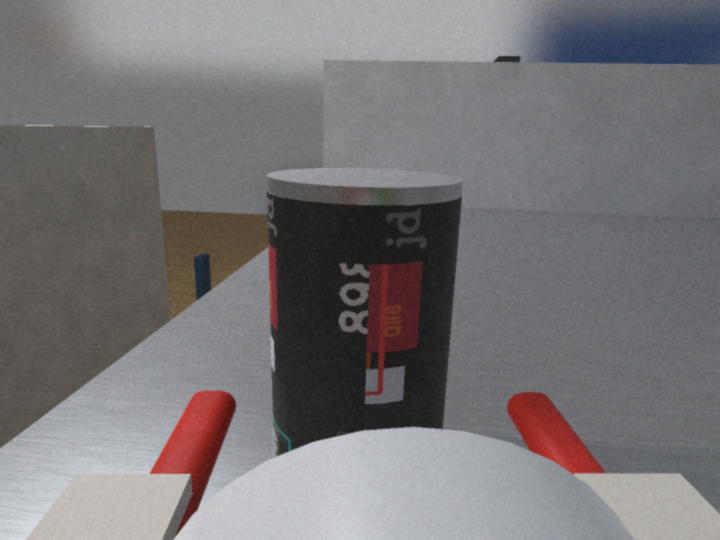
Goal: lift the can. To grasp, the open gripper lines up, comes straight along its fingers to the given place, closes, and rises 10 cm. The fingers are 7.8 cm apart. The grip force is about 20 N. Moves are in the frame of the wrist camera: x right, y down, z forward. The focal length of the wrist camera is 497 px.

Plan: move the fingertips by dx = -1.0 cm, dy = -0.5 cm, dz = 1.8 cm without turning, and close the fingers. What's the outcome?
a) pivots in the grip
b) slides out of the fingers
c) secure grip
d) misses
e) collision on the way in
b
